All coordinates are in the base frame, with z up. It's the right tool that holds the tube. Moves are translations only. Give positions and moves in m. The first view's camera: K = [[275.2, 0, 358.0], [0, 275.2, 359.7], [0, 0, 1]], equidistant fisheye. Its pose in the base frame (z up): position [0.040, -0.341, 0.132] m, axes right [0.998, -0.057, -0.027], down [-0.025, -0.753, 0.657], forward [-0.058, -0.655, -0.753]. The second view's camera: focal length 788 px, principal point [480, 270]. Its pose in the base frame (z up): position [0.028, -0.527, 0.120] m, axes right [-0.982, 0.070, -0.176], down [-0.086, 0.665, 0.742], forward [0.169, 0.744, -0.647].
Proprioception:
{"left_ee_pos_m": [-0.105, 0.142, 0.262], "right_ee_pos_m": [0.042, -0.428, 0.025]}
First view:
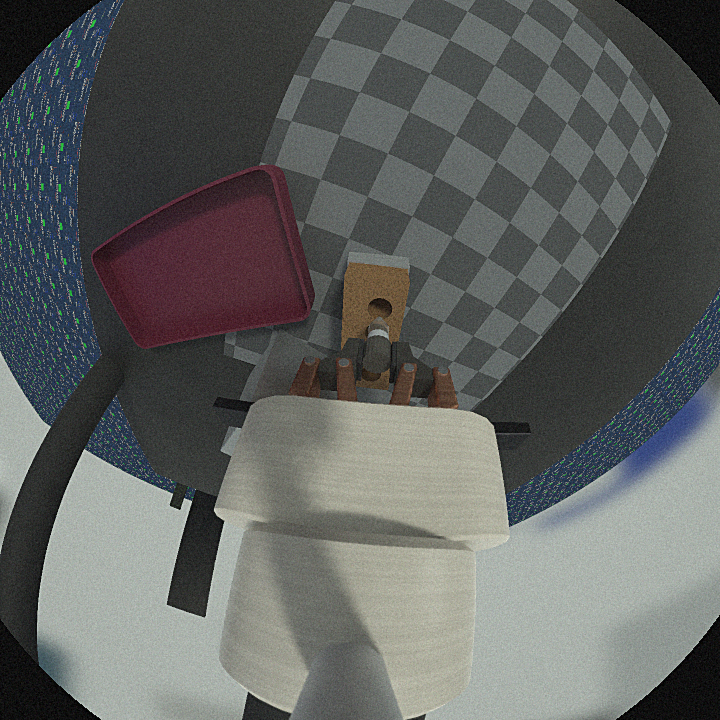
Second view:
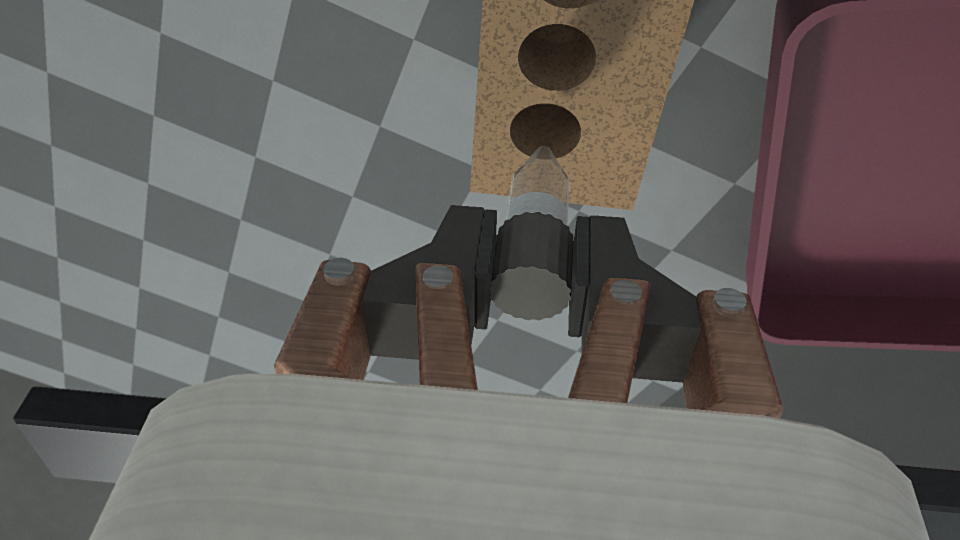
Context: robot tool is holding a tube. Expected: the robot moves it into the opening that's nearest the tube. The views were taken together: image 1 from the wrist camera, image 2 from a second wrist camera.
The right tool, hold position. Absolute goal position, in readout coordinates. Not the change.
[0.042, -0.428, 0.025]
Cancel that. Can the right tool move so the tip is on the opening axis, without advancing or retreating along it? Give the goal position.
[0.042, -0.426, 0.025]
